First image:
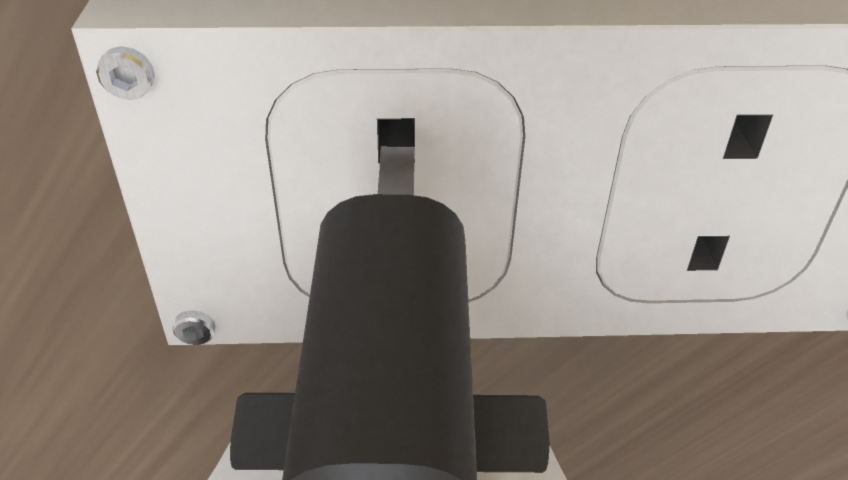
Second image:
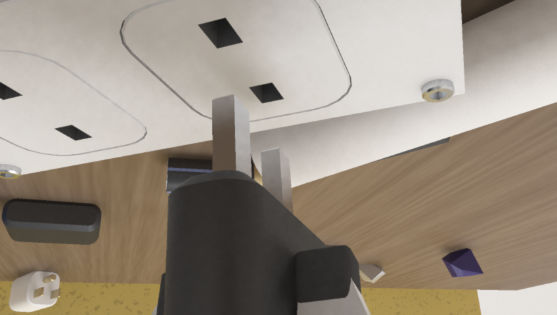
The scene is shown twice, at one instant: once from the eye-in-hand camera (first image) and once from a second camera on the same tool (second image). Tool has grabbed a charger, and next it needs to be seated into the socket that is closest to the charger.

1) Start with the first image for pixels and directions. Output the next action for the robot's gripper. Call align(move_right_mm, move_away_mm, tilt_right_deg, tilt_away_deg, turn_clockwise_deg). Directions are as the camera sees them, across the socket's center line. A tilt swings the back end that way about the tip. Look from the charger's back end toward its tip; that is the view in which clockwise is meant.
align(-0.2, 4.7, 2, -2, 0)
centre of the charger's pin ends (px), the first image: (399, 231)
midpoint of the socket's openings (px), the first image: (397, 203)
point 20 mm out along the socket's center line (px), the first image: (399, 302)
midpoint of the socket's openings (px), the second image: (246, 66)
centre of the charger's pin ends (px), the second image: (255, 131)
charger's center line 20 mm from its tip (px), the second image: (259, 233)
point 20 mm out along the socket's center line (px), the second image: (246, 163)
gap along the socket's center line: 11.6 mm
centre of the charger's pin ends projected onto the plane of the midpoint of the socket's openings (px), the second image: (254, 78)
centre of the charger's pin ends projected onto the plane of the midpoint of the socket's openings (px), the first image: (397, 178)
